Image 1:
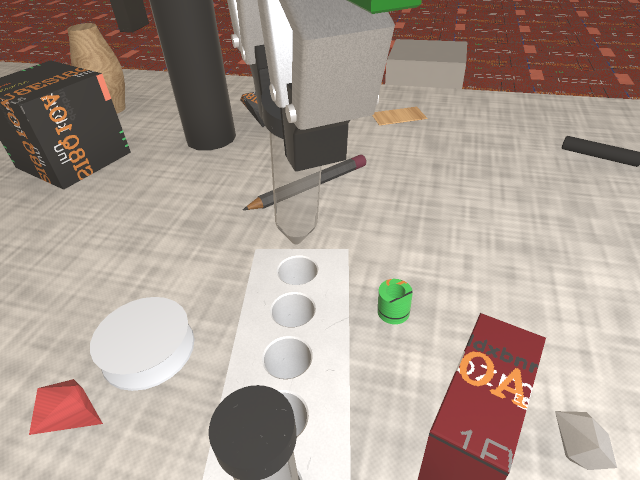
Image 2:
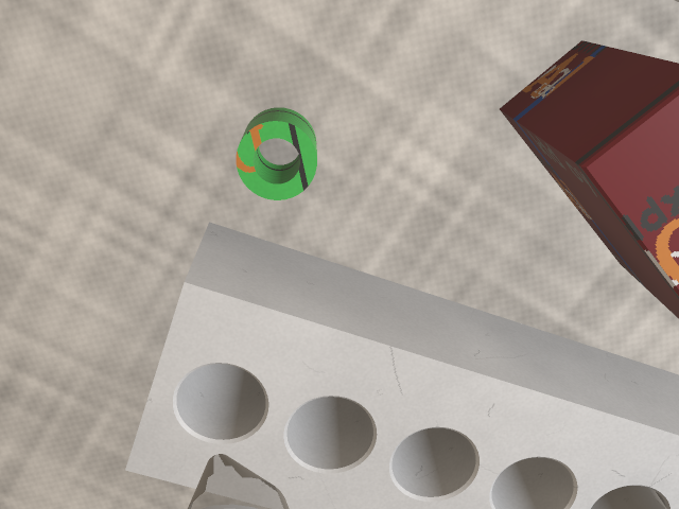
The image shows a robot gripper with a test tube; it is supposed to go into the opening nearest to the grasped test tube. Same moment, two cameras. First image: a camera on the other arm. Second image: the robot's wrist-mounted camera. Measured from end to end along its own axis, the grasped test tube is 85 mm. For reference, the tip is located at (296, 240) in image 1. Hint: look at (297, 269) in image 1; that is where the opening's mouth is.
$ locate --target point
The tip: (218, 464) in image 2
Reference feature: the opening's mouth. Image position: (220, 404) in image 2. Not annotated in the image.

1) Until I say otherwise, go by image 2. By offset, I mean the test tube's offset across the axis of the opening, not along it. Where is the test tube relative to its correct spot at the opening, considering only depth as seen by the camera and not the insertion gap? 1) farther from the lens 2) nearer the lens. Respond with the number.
2
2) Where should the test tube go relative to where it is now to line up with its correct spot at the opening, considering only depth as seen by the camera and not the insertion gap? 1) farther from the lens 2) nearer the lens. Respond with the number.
1
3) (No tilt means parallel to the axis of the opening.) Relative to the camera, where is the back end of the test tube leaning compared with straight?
Toward the camera
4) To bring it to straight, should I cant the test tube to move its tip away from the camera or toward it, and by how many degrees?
Tip toward the camera, 4.0°
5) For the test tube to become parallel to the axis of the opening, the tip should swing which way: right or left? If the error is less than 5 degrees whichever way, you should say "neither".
right
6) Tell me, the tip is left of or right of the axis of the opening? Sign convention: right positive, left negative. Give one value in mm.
2
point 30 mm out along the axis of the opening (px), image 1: (292, 225)
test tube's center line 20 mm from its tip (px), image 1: (296, 215)
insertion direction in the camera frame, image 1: [0.04, 0.76, 0.65]
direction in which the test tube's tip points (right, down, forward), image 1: [-0.05, 0.55, 0.83]
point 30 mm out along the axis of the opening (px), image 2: (202, 493)
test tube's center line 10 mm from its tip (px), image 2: (228, 496)
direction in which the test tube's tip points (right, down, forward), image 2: [-0.32, -0.34, 0.88]
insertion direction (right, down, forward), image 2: [-0.04, -0.37, 0.93]
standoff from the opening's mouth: 22 mm
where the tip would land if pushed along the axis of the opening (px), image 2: (230, 402)
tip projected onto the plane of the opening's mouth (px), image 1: (299, 272)
